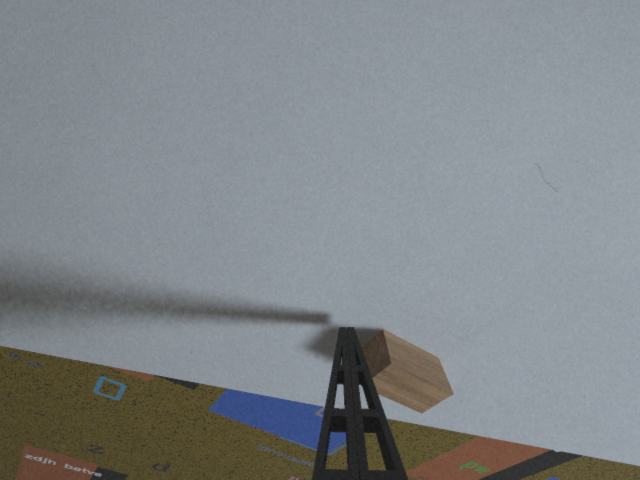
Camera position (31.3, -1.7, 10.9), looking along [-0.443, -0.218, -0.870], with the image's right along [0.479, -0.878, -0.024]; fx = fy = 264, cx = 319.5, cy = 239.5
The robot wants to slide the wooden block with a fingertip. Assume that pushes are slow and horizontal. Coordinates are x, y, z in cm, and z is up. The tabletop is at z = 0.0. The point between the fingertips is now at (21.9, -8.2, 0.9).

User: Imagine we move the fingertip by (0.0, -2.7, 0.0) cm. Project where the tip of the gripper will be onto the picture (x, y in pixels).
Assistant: (387, 349)

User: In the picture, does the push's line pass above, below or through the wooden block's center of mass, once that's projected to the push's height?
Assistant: Above it

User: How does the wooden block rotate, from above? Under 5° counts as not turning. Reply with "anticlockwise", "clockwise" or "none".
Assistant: clockwise
